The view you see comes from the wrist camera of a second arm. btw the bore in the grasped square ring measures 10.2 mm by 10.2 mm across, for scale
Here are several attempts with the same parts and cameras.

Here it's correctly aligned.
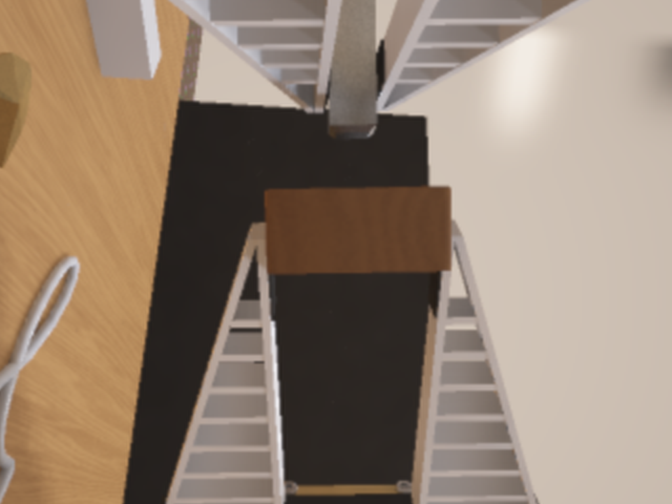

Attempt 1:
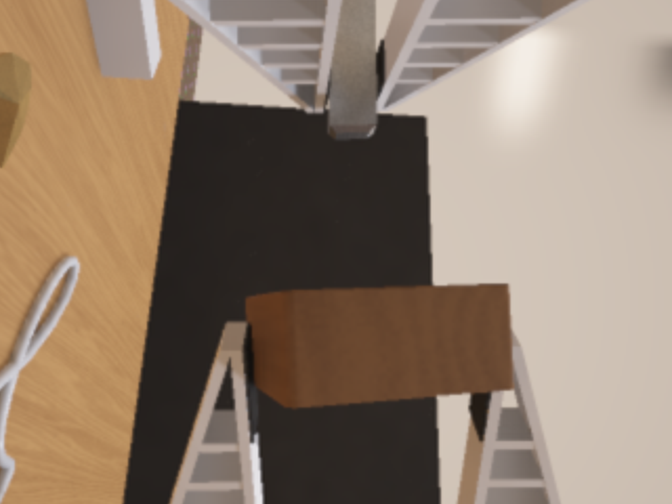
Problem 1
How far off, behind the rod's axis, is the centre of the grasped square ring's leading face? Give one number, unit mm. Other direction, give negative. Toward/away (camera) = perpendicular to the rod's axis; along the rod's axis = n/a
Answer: -27.7
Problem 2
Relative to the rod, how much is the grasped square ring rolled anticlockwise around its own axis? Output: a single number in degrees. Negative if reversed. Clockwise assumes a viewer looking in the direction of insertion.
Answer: -15
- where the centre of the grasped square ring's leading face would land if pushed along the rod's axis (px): (360, 101)
